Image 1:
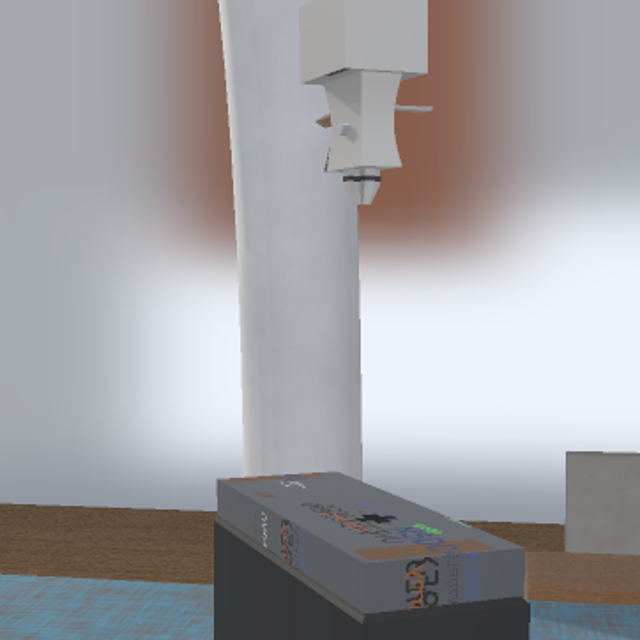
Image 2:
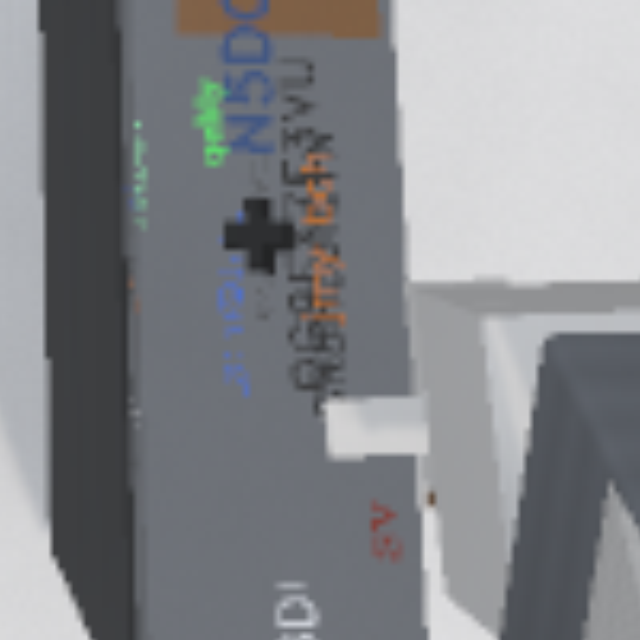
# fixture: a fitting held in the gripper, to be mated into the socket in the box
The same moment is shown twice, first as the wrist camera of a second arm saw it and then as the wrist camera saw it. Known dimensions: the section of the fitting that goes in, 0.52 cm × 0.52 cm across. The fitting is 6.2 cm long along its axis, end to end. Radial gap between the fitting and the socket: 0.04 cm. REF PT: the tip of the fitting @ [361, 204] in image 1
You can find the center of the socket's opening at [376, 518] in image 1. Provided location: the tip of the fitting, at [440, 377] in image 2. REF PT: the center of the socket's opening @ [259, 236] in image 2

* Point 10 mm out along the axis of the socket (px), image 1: [376, 449]
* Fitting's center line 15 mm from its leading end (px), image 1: [361, 99]
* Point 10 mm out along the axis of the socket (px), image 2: [287, 252]
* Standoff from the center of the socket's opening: 45 mm
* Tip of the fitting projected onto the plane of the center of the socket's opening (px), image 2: [274, 271]
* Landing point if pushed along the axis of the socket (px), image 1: [361, 515]

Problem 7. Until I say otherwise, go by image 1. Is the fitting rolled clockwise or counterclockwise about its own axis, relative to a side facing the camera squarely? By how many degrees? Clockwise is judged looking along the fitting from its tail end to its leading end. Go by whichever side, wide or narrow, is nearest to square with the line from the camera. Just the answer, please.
26° counterclockwise

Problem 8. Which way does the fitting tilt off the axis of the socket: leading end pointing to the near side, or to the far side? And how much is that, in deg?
2° to the far side

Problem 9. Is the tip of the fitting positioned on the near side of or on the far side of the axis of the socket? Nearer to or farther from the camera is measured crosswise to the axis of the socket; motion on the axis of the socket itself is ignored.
Far side

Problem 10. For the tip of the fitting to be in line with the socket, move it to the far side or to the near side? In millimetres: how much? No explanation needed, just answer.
2 mm to the near side

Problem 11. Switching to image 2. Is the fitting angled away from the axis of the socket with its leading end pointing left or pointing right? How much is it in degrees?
1° left
